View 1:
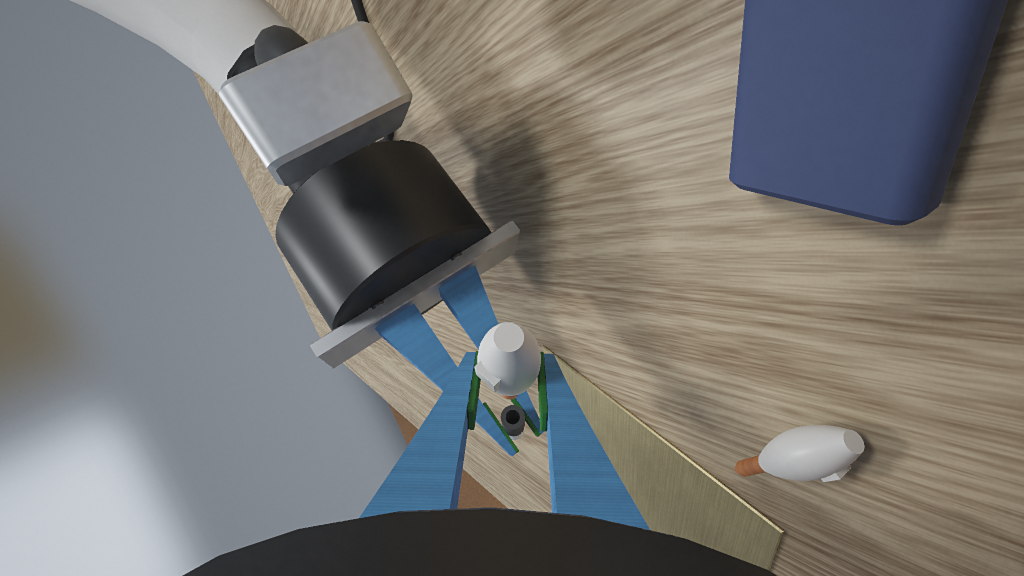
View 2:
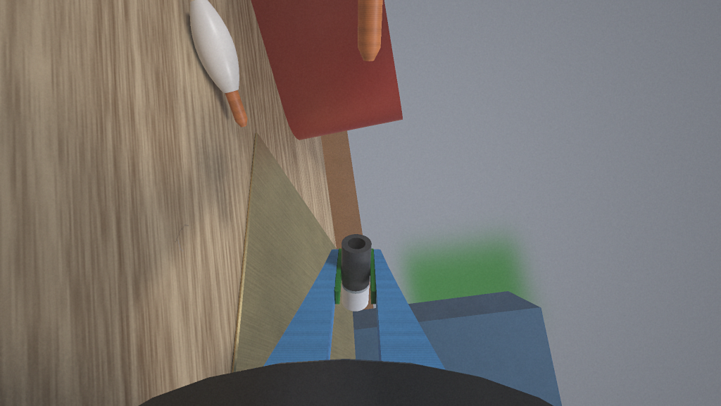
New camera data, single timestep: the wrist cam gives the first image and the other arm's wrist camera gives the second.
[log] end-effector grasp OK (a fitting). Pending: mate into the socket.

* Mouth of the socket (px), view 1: (512, 417)
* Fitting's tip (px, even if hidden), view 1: (510, 392)
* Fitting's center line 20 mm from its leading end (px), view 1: (509, 371)
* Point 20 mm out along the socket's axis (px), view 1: (511, 404)
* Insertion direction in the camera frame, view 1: [0.02, 0.43, 0.90]
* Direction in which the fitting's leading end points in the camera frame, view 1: [0.00, 0.42, 0.91]
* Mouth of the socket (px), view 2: (356, 243)
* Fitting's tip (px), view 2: (368, 60)
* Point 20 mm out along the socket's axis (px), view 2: (358, 180)
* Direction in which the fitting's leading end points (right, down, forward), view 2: [-0.02, 0.85, 0.52]
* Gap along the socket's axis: 47.4 mm
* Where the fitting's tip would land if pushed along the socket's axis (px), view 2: (362, 237)
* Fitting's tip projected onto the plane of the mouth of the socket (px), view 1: (513, 426)
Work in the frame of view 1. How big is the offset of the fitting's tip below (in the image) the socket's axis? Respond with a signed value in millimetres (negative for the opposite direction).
3.1
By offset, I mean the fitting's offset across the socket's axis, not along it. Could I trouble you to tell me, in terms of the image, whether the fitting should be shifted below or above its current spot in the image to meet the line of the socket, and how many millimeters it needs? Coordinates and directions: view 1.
Above, 3.1 mm
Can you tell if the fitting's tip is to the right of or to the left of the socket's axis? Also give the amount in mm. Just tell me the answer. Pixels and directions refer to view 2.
1.5 mm right
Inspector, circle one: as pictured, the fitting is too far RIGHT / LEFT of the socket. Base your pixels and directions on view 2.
Right
